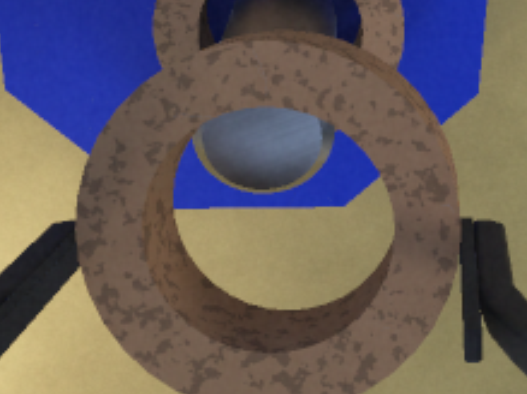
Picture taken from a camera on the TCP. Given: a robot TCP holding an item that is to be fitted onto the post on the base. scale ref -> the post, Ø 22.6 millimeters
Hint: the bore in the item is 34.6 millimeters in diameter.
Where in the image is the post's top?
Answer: (262, 139)
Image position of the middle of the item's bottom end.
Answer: (286, 201)
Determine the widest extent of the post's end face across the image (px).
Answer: 119 px
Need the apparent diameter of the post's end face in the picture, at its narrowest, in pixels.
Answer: 103 px
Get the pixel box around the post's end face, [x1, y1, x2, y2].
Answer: [202, 86, 321, 189]
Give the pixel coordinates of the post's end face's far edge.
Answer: (256, 189)
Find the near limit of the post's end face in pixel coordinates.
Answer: (269, 86)
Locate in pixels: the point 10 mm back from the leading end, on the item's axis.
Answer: (272, 224)
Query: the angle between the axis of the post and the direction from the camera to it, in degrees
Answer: 29.2°
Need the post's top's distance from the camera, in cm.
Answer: 13.1 cm
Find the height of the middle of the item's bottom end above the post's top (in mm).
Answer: 8.3 mm
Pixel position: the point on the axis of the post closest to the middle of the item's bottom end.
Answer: (257, 166)
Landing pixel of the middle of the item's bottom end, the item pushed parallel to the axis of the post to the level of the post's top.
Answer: (289, 172)
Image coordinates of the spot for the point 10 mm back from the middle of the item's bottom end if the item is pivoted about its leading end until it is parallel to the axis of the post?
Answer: (282, 241)
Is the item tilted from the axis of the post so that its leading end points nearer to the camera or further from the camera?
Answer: Further
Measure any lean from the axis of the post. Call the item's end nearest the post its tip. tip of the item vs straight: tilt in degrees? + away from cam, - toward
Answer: +13.5°
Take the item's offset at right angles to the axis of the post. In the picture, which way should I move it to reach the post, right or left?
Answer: left
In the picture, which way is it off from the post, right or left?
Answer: right
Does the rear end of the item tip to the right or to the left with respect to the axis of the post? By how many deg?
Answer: Left, 9.6°
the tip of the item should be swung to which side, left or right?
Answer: left
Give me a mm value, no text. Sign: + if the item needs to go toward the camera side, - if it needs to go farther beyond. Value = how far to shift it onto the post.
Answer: 5.5
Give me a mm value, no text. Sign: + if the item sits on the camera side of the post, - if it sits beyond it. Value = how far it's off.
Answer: -5.5
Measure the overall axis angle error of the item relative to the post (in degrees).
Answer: 16.5°
